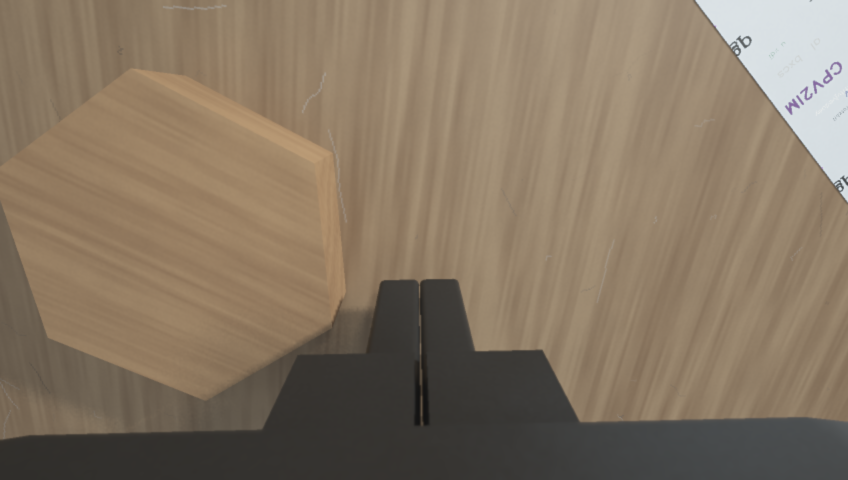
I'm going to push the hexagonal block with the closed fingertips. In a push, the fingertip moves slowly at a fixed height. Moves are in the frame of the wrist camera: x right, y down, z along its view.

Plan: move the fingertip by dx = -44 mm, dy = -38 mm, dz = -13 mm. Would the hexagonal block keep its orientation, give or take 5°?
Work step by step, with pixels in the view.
The push goes from (419, 315) to (247, 174).
In the view, it goes mostly left.
The center of mass is at (195, 241). Projected to the push's height, it's at (190, 245).
The push's line passes above the center of mass.
Pushing left, above the center of mass, turns it counterclockwise.
Answer: No.

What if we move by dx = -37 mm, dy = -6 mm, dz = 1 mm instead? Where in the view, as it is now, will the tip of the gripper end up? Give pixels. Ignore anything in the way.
(292, 293)

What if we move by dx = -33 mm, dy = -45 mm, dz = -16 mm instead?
(286, 144)

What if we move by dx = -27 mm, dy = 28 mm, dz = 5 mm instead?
(329, 407)

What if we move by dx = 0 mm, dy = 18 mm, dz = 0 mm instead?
(419, 377)

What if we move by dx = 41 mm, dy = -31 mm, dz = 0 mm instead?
(564, 206)
